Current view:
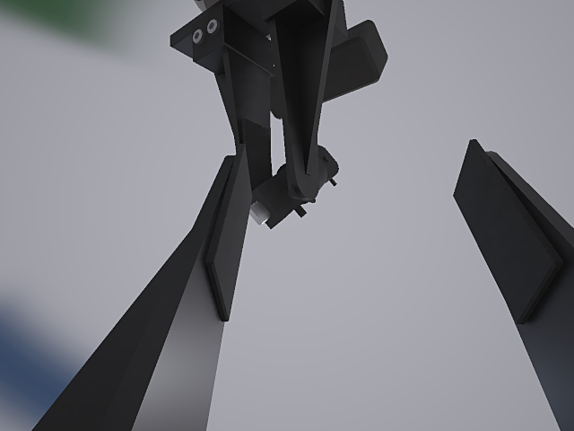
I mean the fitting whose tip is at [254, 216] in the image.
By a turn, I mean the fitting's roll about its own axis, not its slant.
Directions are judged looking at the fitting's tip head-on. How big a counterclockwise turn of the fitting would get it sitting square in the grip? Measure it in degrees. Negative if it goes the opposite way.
-22

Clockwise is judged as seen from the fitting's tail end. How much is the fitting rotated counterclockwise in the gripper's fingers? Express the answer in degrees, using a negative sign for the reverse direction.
-22

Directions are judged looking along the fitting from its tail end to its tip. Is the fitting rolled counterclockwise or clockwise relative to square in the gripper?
clockwise

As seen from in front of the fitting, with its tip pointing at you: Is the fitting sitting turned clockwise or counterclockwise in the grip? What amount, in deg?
22° counterclockwise
